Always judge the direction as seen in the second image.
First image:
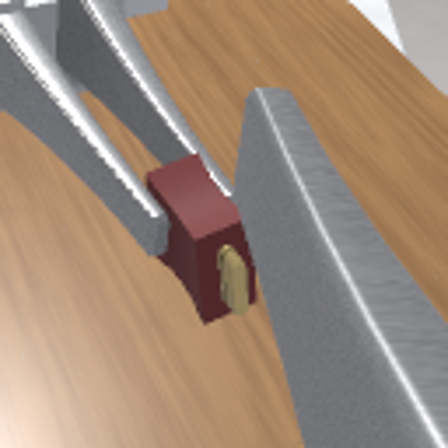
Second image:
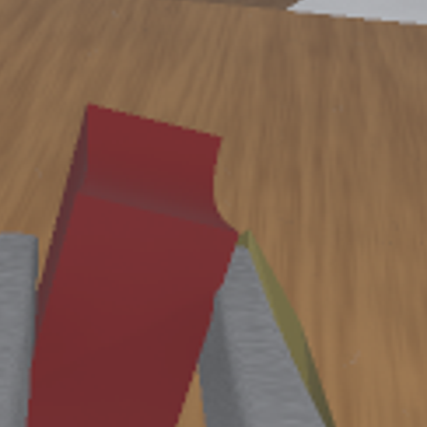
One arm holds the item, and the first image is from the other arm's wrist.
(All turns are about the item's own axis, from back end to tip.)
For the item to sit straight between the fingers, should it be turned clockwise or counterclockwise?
counterclockwise
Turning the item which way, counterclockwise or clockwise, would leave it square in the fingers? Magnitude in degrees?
counterclockwise, 11 deg
